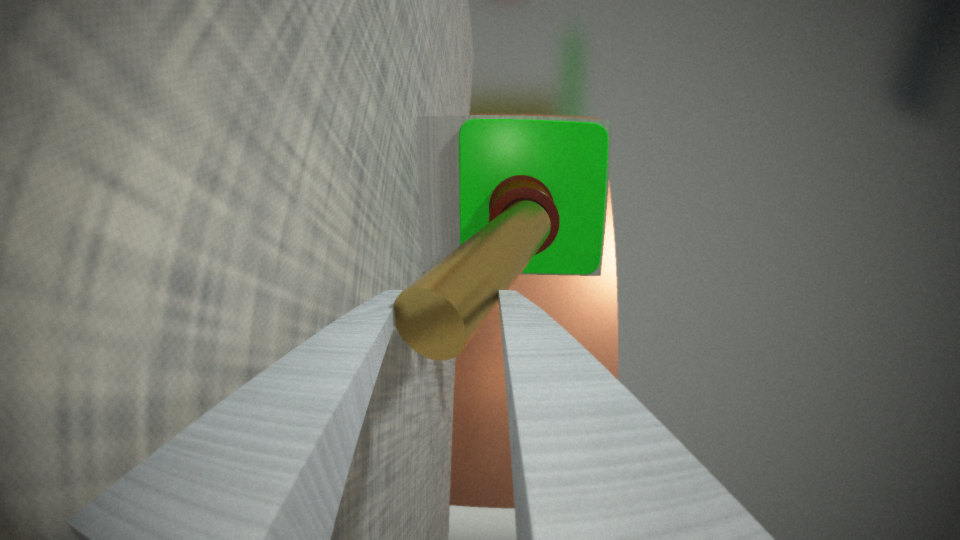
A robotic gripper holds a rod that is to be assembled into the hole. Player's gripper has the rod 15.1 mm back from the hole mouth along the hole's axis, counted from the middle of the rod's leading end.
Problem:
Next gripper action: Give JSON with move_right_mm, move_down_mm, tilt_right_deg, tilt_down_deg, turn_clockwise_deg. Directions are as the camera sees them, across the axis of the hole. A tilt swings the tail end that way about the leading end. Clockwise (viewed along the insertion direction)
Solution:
{"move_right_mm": -0.7, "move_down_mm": 2.6, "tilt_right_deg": 19, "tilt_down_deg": -5, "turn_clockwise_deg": 0}
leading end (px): (527, 224)
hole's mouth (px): (524, 222)
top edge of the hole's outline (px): (525, 197)
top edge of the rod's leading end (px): (527, 200)
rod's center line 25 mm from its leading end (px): (511, 239)
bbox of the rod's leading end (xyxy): [504, 200, 550, 246]
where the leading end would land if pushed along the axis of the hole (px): (525, 218)
